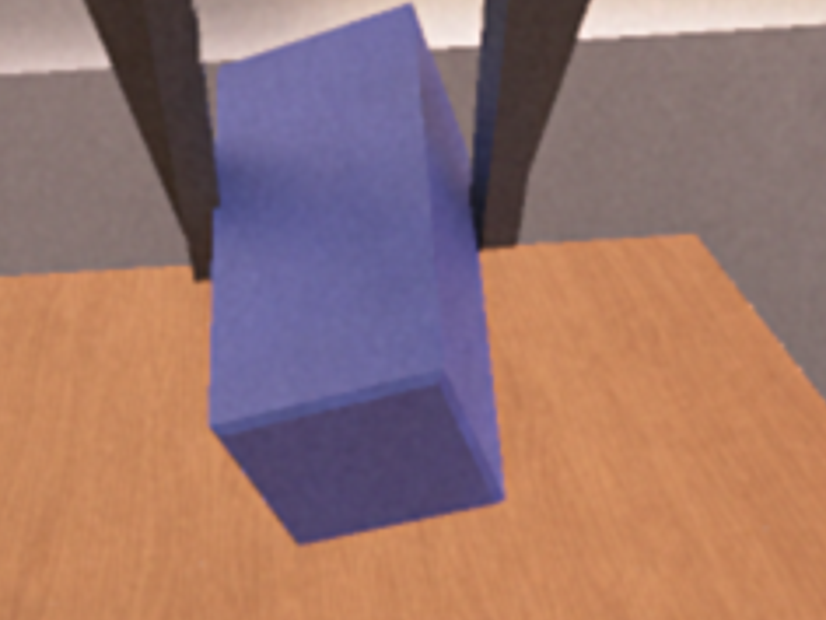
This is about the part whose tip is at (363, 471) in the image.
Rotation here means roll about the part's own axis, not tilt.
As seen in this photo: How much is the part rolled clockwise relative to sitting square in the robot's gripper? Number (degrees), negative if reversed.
-18

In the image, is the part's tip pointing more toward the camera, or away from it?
toward

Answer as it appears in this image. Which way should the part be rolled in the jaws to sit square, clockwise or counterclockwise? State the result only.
clockwise

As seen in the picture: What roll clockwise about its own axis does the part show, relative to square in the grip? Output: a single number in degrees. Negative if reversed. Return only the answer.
-18
